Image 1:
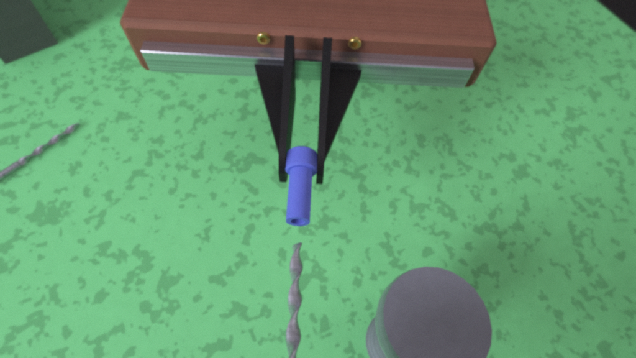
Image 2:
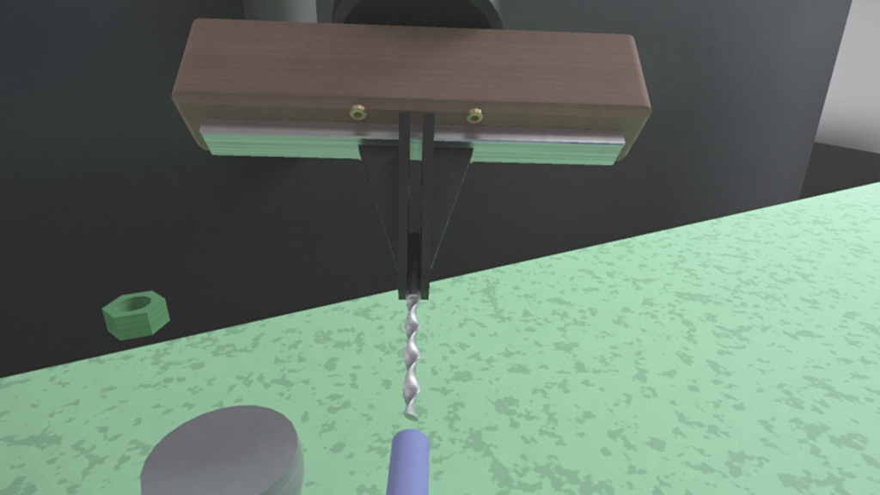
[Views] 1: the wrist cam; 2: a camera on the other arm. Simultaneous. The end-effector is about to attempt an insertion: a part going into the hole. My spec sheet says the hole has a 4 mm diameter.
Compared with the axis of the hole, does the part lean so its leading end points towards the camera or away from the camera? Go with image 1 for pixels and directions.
away
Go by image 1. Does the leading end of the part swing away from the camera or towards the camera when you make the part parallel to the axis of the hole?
towards
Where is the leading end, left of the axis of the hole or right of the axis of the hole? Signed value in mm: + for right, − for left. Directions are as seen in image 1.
0.2
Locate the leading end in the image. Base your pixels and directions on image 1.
[297, 245]
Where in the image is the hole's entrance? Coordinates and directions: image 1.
[297, 221]
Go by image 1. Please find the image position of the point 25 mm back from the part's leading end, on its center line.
[293, 331]
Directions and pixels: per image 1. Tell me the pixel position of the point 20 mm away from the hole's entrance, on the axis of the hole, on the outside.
[293, 289]
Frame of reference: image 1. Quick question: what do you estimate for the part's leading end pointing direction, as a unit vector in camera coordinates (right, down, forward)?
[0.00, -0.72, 0.69]
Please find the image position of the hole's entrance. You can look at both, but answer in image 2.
[410, 444]
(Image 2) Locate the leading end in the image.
[411, 417]
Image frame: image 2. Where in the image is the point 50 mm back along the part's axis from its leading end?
[414, 265]
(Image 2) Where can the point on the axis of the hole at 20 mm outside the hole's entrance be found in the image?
[414, 381]
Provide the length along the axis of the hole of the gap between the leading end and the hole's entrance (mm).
7.4 mm
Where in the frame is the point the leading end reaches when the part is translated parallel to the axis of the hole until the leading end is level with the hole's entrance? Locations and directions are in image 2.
[409, 442]
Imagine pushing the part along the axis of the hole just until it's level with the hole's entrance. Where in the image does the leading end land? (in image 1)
[298, 221]
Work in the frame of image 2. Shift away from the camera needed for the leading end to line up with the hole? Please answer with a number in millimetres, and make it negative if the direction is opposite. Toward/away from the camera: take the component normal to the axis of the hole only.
0.3
